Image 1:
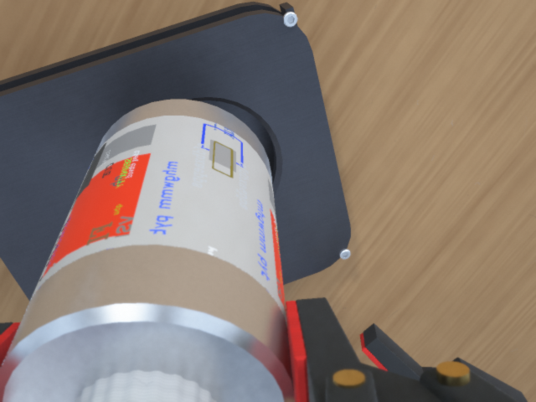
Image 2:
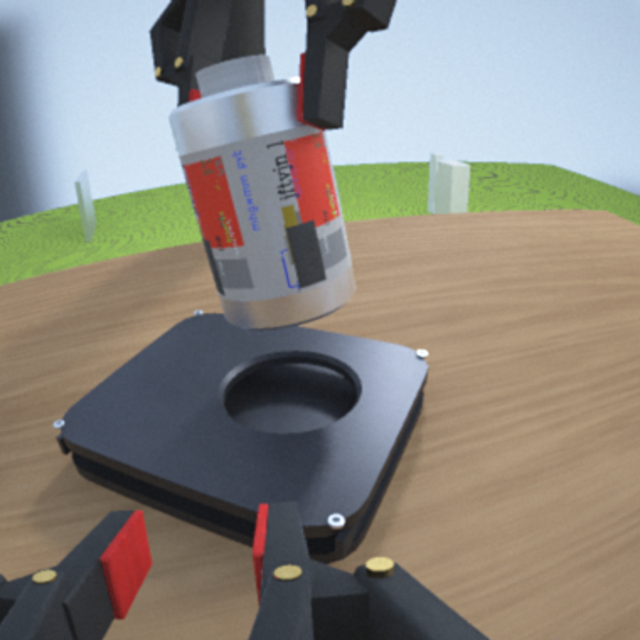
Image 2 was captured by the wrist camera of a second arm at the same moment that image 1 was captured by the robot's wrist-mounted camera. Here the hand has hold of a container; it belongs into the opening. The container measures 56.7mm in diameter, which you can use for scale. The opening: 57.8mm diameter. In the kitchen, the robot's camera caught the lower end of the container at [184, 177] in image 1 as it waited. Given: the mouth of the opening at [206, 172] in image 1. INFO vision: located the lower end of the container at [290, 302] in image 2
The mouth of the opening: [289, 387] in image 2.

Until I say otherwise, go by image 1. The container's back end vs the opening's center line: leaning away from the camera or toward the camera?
away

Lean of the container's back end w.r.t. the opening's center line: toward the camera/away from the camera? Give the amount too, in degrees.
2 degrees away

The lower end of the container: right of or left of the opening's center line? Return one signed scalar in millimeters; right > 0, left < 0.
-7.9

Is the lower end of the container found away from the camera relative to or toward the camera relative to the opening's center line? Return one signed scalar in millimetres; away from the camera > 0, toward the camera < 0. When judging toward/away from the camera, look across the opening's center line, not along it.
-16.4

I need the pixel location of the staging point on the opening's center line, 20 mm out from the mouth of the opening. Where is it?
[213, 197]

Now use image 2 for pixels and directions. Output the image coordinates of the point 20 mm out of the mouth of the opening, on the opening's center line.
[286, 346]

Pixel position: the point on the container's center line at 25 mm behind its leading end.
[277, 247]

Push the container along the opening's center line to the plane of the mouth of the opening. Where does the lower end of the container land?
[294, 364]

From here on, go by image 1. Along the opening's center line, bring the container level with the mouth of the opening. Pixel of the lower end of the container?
[176, 139]

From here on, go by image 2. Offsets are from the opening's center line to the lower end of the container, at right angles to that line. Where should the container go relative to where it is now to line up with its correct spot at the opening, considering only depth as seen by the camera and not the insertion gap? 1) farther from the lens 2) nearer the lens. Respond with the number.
2

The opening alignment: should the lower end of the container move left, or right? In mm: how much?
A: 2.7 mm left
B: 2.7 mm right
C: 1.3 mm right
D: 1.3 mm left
A
